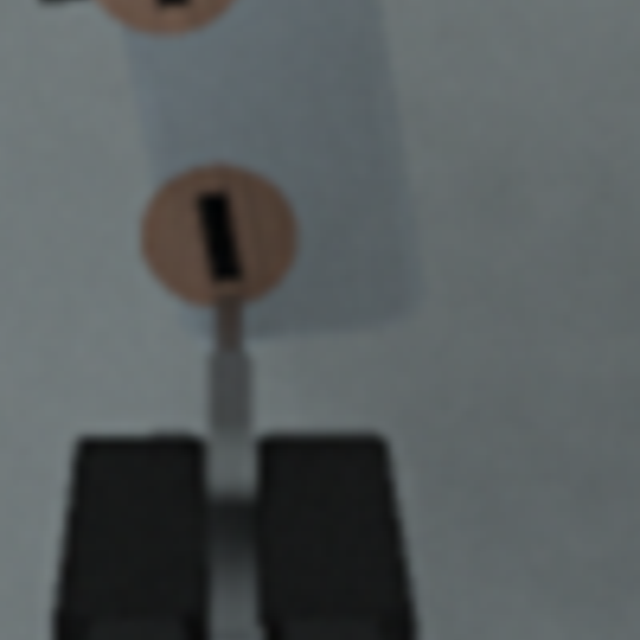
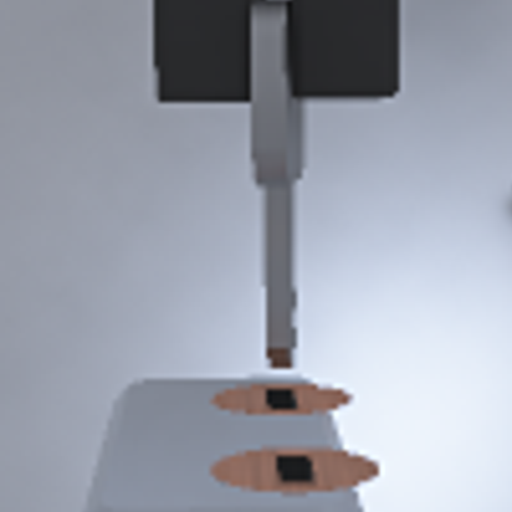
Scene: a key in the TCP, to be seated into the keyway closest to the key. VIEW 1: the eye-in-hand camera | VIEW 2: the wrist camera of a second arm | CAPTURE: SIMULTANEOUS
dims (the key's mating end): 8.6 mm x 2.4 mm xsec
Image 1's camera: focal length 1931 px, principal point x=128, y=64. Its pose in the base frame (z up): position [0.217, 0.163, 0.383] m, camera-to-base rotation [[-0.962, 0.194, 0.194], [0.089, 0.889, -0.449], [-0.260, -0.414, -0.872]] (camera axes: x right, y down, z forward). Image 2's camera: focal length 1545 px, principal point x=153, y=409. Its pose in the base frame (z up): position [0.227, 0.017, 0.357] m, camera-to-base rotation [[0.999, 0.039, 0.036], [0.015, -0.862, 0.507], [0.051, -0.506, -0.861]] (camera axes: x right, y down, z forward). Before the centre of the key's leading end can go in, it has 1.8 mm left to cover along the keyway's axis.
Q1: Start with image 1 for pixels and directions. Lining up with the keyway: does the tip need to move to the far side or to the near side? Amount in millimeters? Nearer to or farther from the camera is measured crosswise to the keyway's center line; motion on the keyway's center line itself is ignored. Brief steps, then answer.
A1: Image 1: tip at x=229, y=321, keyway at x=219, y=237
Image 2: tip at x=282, y=366, keyway at x=281, y=398
Let g be the gap along the axis, d the offset away from image 1's camera, and s the offset to the right in image 1
s ≈ 0.8 mm
In image 1 it looks 7.7 mm out along the axis: 0.43 g + 0.9 d = 7.7
In image 2 it looks 3.5 mm out along the axis: 0.97 g + 0.22 d + 0.03 s = 3.5
Solving: g = 1.8 mm, d = 7.7 mm
Final answer: 7.7 mm to the near side

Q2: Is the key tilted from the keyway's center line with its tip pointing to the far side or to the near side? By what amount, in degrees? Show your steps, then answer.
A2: If it were straight, the key would be seen about 28° from end-on
It's seen about 28° from end-on
Its tail end leans 28 - 28 = 0°
Final answer: 0°

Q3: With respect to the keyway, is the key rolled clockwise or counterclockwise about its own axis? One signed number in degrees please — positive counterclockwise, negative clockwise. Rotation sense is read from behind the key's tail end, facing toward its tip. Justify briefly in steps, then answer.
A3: Across its tip, its midline runs from x=215, y=321 to x=242, y=321
Matched to the keyway, that would run from x=216, y=323 to x=241, y=319
So it's rolled about 9° clockwise
Final answer: -9

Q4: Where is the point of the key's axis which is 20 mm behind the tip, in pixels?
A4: x=230, y=435

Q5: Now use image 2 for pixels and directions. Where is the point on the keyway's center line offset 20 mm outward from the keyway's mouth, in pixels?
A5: x=279, y=204

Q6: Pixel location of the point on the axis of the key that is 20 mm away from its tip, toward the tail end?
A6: x=280, y=180

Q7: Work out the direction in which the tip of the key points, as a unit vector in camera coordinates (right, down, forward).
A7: [0.03, 0.97, 0.23]

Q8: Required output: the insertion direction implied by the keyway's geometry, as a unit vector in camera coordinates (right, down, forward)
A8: [0.03, 0.97, 0.23]

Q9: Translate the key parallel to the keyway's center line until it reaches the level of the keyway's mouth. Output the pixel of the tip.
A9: x=282, y=382

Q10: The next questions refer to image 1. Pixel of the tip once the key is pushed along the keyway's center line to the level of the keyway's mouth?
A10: x=228, y=312
